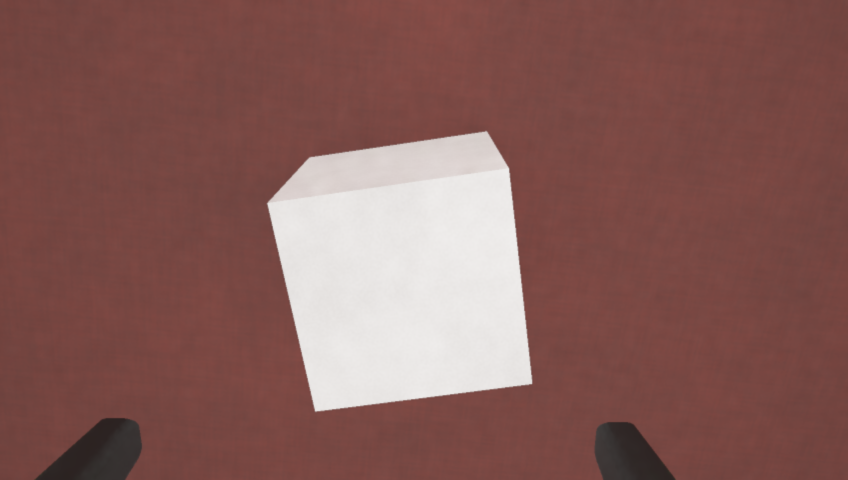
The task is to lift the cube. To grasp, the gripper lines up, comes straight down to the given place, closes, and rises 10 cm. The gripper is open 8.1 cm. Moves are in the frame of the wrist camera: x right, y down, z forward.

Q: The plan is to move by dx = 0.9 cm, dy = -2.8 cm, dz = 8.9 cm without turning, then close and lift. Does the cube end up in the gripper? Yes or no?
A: Yes

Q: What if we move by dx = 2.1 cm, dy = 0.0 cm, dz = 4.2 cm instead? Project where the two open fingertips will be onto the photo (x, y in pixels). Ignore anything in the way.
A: (304, 384) and (638, 386)

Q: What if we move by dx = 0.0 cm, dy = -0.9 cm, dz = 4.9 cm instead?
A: (225, 343) and (544, 346)

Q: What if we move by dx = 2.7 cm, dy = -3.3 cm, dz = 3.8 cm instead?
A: (323, 248) and (665, 250)
